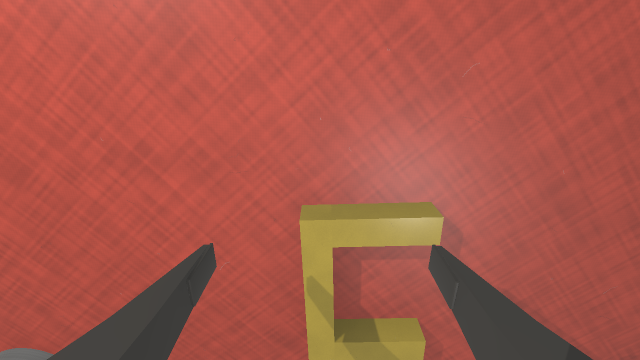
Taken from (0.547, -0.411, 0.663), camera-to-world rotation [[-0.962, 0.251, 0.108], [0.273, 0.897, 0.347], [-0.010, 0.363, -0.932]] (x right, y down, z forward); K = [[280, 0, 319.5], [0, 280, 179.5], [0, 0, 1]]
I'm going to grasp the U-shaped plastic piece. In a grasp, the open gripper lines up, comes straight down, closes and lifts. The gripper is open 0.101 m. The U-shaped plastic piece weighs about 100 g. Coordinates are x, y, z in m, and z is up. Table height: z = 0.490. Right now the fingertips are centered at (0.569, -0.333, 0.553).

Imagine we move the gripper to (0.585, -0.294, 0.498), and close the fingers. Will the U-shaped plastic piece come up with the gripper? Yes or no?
Yes

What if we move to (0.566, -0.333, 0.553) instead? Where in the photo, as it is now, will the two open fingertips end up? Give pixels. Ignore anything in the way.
(222, 253) and (437, 254)

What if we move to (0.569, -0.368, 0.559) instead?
(177, 194) and (423, 195)

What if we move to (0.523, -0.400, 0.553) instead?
(256, 81) and (530, 82)

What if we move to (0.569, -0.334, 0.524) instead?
(232, 221) and (411, 222)
